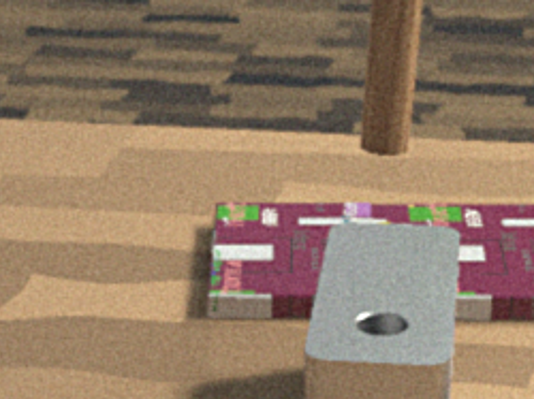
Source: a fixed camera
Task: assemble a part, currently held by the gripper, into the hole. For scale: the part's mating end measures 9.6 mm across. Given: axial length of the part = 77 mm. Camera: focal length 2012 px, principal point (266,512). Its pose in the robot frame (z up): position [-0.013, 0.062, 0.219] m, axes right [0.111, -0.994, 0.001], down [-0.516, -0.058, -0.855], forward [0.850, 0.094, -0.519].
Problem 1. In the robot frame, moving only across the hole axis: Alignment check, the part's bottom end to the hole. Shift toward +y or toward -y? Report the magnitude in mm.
-y, 0.8 mm
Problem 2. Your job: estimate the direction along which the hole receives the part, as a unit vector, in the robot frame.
[0.00, 0.00, -1.00]
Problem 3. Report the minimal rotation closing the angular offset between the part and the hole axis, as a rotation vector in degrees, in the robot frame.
[-3, -3, 0]
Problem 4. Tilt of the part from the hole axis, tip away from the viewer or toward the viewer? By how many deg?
toward, 3°
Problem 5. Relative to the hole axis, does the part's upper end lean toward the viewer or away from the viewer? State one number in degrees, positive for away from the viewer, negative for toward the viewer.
+3
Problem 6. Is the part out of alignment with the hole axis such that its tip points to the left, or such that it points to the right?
left
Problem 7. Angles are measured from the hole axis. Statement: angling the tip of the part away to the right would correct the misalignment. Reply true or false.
true
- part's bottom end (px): (383,148)
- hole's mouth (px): (381,323)
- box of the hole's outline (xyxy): [356, 312, 407, 335]
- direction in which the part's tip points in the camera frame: [-0.06, 0.88, 0.48]
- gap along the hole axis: 38.0 mm
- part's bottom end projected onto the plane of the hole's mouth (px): (378,322)
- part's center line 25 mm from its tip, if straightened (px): (387,23)
